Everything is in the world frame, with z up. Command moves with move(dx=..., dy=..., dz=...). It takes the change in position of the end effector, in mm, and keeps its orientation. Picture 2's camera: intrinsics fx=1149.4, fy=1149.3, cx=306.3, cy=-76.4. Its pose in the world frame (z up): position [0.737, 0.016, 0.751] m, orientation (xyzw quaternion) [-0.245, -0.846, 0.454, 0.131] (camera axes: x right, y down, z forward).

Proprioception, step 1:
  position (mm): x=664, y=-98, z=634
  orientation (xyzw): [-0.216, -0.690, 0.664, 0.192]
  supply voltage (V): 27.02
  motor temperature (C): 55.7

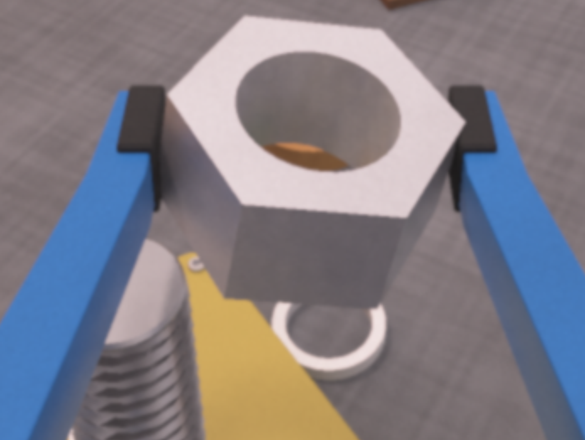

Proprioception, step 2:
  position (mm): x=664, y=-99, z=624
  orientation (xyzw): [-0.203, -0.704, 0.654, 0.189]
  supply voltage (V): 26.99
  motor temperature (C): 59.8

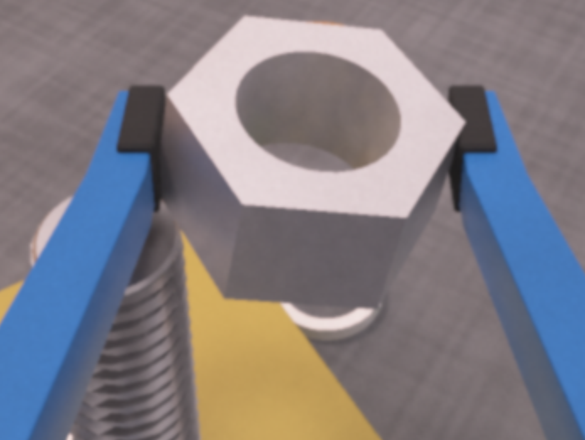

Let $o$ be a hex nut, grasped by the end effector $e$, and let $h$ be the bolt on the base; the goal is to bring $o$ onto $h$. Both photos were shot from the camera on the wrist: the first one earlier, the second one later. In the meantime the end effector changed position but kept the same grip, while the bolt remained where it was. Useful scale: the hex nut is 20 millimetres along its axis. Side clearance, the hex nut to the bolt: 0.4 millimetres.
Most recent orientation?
[-0.203, -0.704, 0.654, 0.189]
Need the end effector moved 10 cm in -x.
move(dx=-100, dy=0, dz=0)
